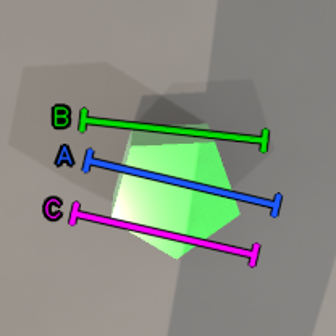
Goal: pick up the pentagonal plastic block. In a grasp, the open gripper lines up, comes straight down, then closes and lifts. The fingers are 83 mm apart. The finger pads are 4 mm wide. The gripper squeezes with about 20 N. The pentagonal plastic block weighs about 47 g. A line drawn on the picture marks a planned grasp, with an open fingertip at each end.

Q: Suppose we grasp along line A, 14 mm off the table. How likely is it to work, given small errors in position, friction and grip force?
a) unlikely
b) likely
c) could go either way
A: b
